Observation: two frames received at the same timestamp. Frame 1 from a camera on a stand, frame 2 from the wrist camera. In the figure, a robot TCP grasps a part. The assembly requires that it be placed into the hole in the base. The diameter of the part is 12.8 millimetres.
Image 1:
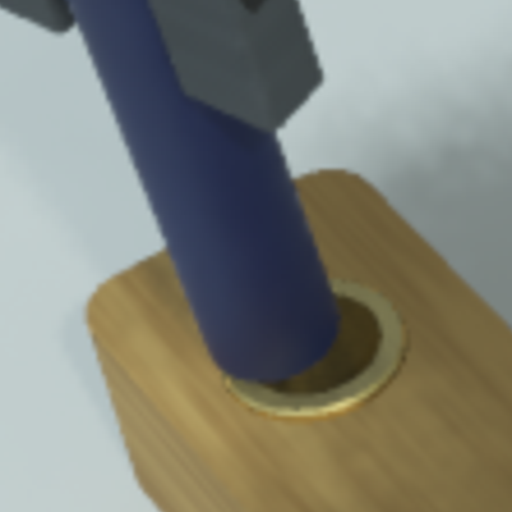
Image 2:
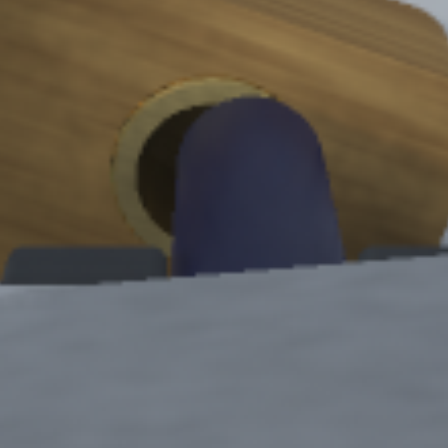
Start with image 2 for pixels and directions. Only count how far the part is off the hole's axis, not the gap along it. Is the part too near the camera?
Yes
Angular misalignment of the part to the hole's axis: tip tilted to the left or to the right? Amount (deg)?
right, 1 degree
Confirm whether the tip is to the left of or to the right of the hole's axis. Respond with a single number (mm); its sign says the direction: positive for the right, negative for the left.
3
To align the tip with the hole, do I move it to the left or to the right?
left
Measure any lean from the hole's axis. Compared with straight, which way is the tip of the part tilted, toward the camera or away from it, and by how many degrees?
Away from the camera, 6°
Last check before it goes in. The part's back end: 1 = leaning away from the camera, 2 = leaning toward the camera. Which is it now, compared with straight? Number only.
2
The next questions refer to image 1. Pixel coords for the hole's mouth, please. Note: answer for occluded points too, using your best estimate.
(312, 343)
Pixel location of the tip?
(274, 333)
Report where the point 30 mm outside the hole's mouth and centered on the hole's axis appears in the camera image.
(253, 118)
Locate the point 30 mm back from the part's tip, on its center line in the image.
(198, 131)
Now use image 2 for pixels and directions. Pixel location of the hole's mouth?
(211, 176)
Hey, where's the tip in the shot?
(250, 166)
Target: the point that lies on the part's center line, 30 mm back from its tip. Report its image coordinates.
(257, 260)
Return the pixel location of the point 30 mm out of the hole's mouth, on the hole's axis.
(219, 309)
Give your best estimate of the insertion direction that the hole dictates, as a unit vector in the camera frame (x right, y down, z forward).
[-0.02, -0.33, 0.94]
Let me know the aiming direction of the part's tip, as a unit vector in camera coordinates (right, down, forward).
[0.00, -0.24, 0.97]
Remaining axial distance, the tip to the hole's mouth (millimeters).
1 mm
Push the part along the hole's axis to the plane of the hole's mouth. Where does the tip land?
(250, 163)
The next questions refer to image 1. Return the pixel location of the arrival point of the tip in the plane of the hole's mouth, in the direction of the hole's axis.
(276, 338)
